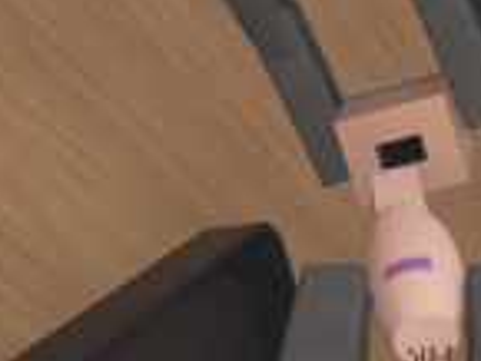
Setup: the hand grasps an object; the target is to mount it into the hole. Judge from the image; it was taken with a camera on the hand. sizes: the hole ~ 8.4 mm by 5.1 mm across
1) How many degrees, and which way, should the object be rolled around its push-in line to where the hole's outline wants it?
16° counterclockwise.
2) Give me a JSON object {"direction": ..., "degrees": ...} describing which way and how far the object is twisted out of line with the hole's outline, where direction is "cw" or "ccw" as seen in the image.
{"direction": "cw", "degrees": 16}
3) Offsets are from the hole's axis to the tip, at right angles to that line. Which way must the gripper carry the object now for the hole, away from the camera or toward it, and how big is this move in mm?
Toward the camera, 2.3 mm.
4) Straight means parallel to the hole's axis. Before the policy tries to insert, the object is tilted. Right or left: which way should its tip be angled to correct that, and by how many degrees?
Right, 9 degrees
